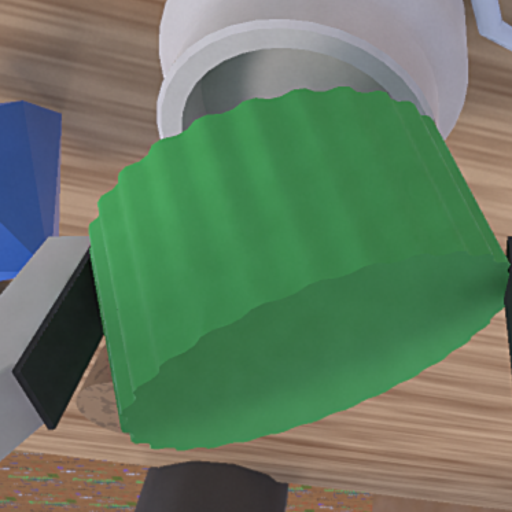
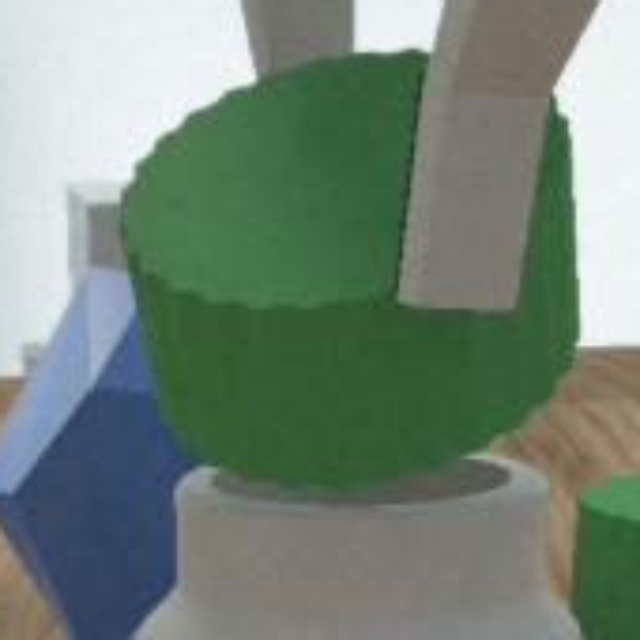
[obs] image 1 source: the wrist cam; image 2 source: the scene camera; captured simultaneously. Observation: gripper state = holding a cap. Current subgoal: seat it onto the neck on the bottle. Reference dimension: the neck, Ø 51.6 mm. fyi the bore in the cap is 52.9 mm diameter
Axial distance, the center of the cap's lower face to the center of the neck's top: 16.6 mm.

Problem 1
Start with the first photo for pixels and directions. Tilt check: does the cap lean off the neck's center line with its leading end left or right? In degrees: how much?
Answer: 27.5° left
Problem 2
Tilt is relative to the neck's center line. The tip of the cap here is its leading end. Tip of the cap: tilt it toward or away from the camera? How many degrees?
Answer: Away, 8.0°
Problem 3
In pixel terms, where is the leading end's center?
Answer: (283, 210)
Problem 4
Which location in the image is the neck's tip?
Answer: (299, 147)
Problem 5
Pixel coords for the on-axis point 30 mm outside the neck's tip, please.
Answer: (268, 274)
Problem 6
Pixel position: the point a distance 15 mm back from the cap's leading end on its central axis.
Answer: (311, 288)
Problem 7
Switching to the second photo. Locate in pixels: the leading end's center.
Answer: (364, 353)
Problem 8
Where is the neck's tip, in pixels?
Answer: (359, 476)
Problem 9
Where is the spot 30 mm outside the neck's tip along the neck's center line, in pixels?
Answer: (364, 249)
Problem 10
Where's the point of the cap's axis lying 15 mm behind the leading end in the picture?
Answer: (351, 256)
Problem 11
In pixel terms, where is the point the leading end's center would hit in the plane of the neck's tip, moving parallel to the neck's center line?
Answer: (361, 476)
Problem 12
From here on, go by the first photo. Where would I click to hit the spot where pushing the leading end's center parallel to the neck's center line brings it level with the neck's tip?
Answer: (299, 146)
